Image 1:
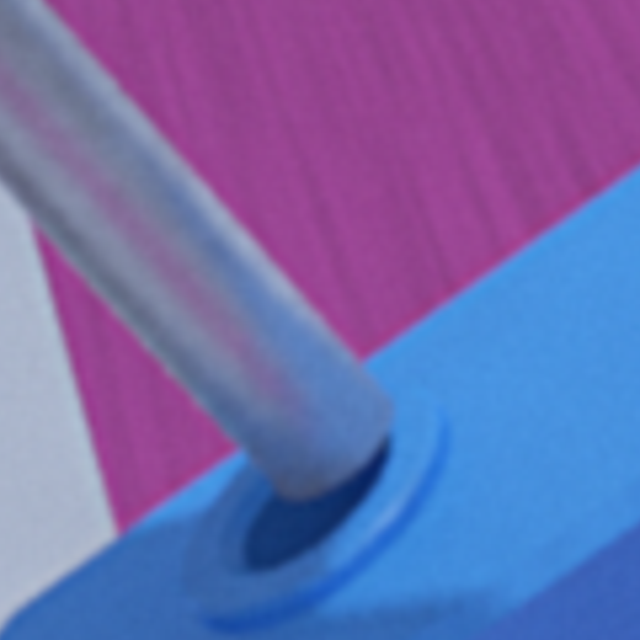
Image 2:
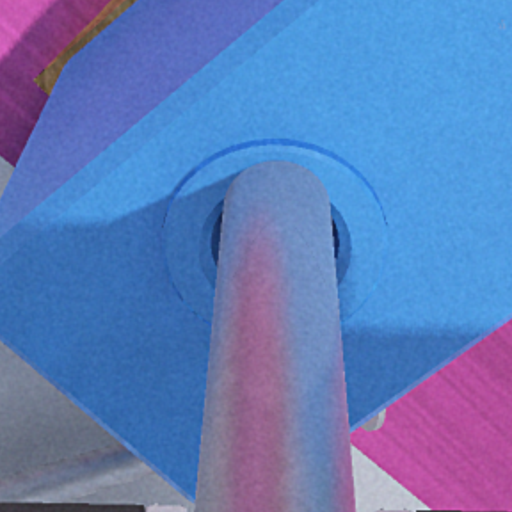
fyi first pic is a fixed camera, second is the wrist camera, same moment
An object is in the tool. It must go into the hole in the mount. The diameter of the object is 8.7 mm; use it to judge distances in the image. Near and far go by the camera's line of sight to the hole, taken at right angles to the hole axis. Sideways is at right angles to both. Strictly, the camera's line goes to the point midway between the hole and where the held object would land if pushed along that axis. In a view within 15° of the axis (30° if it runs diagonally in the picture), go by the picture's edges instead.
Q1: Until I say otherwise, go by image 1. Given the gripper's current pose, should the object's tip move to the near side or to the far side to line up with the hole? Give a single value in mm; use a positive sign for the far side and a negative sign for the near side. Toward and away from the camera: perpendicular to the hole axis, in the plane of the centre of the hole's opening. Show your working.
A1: Image 1: tip at (335, 445), hole at (305, 495)
Image 2: tip at (277, 208), hole at (275, 250)
Let g be the gap along the axis, d the offset away from image 1's camera, and s the offset to the right in image 1
s ≈ 3.3 mm
In image 1 it looks 1.1 mm out along the axis: 0.9 g + 0.44 d = 1.1
In image 2 it looks 0.1 mm across the axis (right is positive): -0.82 d + 0.58 s = 0.1
Solving: g = 0.1 mm, d = 2.2 mm
=> -2.2

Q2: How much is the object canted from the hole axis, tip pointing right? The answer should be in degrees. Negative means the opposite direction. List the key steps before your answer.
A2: Tip at (335, 445)
30 mm back along its center line: (14, 85)
If it were straight, that would be at (14, 85)
The difference has a component of 0.0 px right
At about 18.02 px/mm, that's 0.0 / 18.02 = 0.0 mm
Its back end leans asin(0.0 / 30) = 0° that way
=> 0
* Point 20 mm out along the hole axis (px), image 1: (92, 260)
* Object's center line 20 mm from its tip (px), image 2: (276, 352)
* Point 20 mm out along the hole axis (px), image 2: (273, 400)
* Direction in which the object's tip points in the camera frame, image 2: [-0.04, -0.39, 0.92]
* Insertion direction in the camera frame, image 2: [-0.04, -0.39, 0.92]
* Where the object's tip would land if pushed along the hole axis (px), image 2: (277, 207)
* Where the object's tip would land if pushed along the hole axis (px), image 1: (336, 447)
